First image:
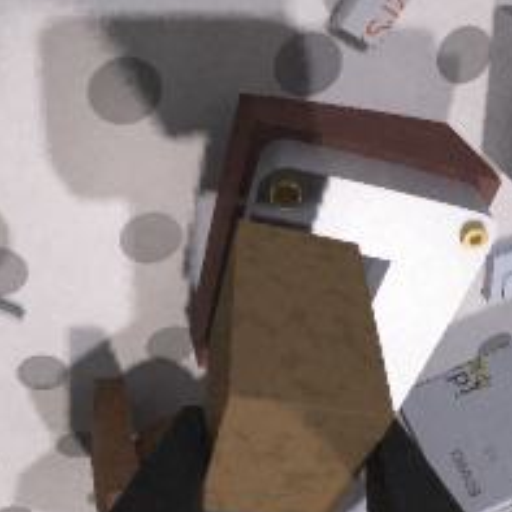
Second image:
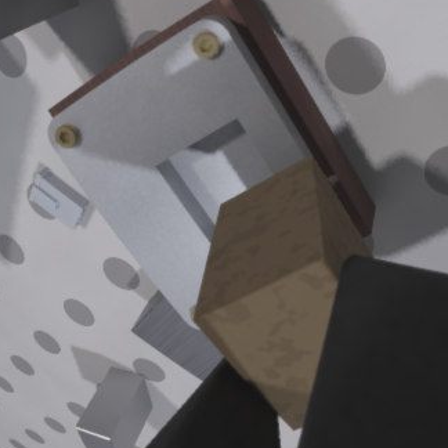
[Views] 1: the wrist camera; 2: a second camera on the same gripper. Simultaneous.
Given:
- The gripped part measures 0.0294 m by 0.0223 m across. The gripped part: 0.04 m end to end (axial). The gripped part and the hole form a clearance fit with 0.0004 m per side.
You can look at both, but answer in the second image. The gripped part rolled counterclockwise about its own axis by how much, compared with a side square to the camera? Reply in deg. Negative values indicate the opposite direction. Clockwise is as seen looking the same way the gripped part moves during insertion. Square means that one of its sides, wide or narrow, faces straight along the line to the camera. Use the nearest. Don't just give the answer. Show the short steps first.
Across its leading end, its midline runs from (256, 254) to (345, 209)
Square to the camera, that would run from (249, 235) to (350, 229)
So it's rolled about 27° counterclockwise
So: 27

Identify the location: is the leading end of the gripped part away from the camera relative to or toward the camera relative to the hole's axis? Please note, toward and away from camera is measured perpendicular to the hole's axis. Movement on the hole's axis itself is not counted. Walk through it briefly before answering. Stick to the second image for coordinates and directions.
The second image: leading end at (300, 232), hole at (229, 194)
The first image: leading end at (279, 292), hole at (320, 303)
Let g be the gap along the axis, d the offset away from the second image's camera, and s the offset to the right in the second image
s ≈ 16.7 mm
In the second image it looks 4.5 mm out along the axis: 0.42 g + 0.9 d - 0.14 s = 4.5
In the first image it looks -2.8 mm out along the axis: 0.66 g - 0.4 d - 0.63 s = -2.8
Solving: g = 12.7 mm, d = 1.7 mm
So: away

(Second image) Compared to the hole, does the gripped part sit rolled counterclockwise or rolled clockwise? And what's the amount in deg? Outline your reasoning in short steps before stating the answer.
Across its leading end, its midline runs from (256, 254) to (345, 209)
Matched to the hole, that would run from (256, 254) to (345, 209)
So it's rolled about 0°
So: 0 deg

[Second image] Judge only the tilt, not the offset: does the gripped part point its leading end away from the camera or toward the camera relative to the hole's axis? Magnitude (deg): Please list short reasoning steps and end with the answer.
Leading end at (300, 232)
30 mm back along its center line: (304, 317)
If it were straight, that would be at (304, 315)
The difference has a component of 1.5 px away from the camera
At about 4.65 px/mm, that's 1.5 / 4.65 = 0.3 mm
Its rear end leans asin(0.3 / 30) = 1° that way, so its leading end points toward the camera
So: 1 deg toward

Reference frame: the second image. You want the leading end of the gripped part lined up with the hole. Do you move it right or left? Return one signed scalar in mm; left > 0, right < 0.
16.7

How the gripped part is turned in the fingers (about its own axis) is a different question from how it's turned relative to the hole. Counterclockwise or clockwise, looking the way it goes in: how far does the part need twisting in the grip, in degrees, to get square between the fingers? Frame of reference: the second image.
counterclockwise, 14 degrees

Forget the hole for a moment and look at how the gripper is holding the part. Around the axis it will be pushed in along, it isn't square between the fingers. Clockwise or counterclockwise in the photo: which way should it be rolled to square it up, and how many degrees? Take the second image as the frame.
counterclockwise, 14 degrees
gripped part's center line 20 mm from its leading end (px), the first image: (282, 368)
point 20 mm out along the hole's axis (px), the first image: (327, 368)
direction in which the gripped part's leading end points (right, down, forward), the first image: [-0.03, -0.68, 0.73]
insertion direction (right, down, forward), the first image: [-0.02, -0.69, 0.73]
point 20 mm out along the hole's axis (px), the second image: (220, 234)
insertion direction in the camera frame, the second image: [-0.05, -0.34, 0.94]
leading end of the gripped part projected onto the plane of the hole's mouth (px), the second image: (298, 207)
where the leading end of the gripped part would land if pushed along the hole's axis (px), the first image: (278, 253)
